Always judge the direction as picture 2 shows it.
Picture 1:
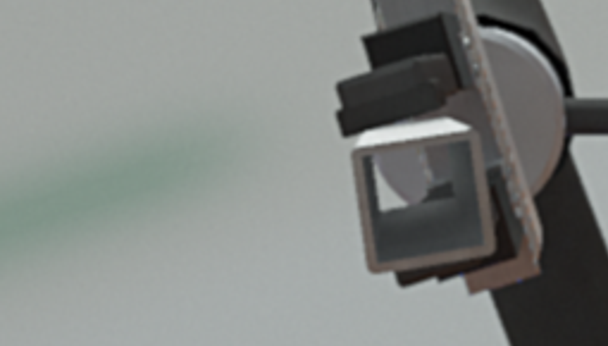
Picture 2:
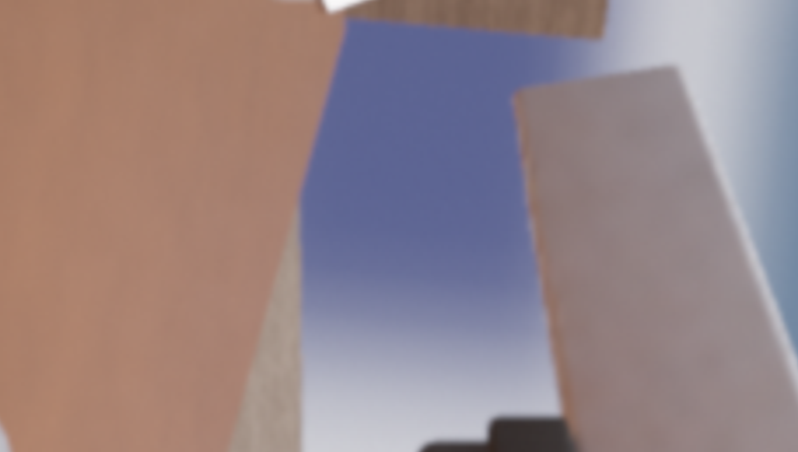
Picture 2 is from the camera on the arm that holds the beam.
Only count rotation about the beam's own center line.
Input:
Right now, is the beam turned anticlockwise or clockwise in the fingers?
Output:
Anticlockwise
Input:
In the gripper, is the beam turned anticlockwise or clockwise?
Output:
Anticlockwise
